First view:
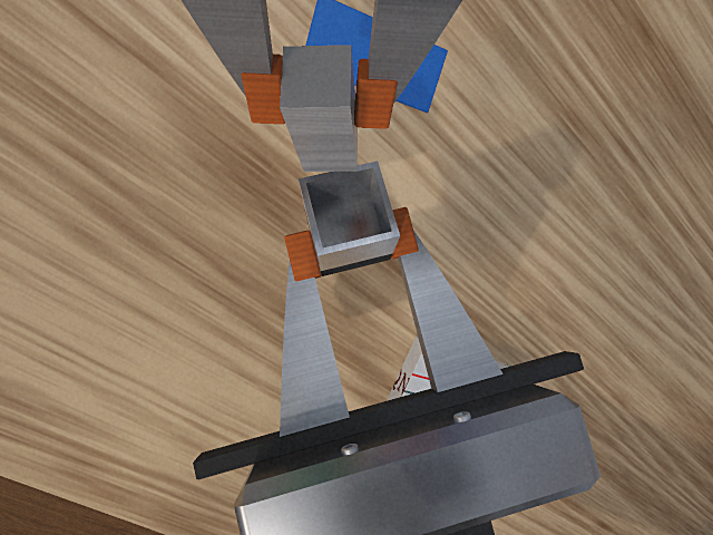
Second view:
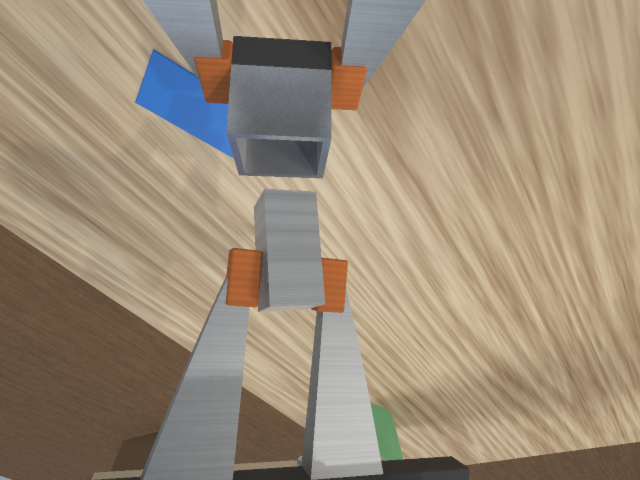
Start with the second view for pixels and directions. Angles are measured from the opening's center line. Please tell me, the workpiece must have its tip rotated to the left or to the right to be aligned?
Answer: To the right.

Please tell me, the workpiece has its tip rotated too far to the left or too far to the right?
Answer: Too far to the left.

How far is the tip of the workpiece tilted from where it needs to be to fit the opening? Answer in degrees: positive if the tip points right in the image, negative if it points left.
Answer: -5°

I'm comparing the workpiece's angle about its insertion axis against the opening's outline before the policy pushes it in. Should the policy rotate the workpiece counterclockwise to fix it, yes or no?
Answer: Yes.

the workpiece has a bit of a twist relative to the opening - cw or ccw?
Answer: cw

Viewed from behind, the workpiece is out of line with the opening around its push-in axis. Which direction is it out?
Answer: Clockwise

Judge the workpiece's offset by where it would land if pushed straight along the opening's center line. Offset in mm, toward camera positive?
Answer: -18 mm

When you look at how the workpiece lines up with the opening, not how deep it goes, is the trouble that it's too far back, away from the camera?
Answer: Yes

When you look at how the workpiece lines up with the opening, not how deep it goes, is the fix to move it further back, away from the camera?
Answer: No

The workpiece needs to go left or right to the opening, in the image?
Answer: Left

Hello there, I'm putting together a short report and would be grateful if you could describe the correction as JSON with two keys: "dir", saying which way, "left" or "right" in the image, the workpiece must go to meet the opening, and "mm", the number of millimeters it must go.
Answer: {"dir": "left", "mm": 1}
